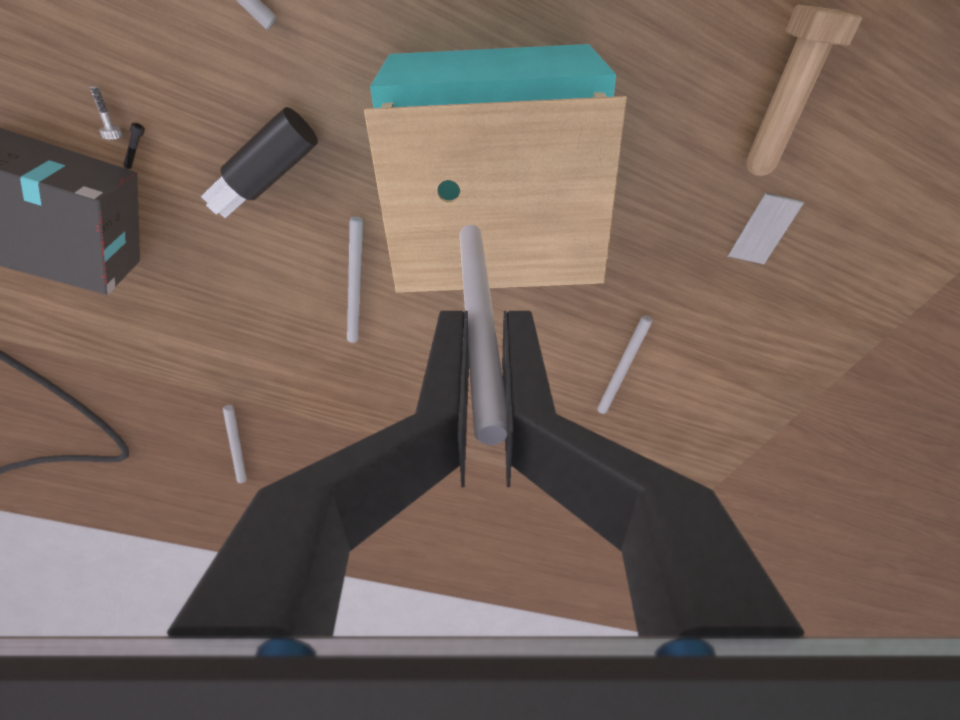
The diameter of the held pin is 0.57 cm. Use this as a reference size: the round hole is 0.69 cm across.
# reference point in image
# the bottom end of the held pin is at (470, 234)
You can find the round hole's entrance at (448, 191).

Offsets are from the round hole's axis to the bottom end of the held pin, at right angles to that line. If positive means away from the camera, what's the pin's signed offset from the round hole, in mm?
-1.6 mm
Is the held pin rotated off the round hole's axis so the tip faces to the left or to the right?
left
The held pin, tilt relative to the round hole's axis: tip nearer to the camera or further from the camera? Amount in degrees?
0 deg
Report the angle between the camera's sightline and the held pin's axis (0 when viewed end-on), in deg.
27
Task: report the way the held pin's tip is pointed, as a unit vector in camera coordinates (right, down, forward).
[-0.07, -0.65, 0.76]
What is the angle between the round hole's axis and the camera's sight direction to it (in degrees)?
22
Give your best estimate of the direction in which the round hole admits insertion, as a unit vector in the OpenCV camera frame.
[-0.02, -0.65, 0.76]
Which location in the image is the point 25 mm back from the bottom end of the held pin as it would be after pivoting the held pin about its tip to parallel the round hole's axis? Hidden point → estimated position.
(470, 287)
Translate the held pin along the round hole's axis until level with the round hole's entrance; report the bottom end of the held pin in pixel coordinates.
(470, 187)
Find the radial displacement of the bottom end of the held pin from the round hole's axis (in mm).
6.7
